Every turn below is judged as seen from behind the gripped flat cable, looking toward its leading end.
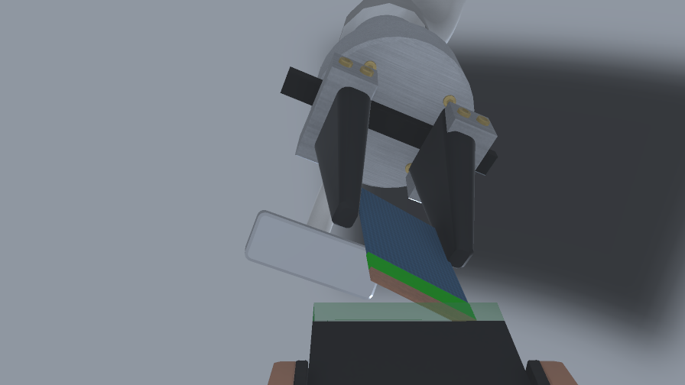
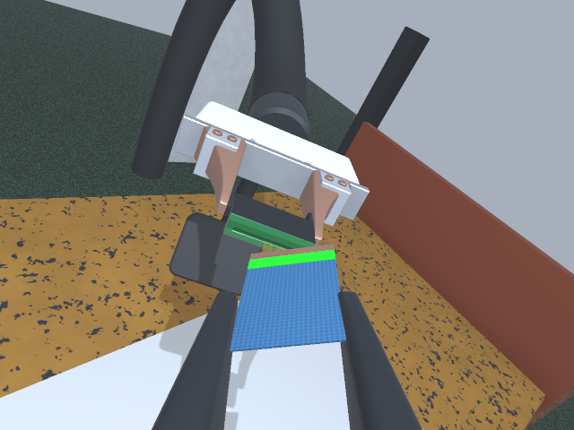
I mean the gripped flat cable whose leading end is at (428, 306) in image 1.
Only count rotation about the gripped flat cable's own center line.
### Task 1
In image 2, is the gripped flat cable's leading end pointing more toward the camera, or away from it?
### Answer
Away

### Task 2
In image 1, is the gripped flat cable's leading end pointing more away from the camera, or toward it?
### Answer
Toward

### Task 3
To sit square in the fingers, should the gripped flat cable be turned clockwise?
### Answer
Yes

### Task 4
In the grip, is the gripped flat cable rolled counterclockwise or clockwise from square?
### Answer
Counterclockwise
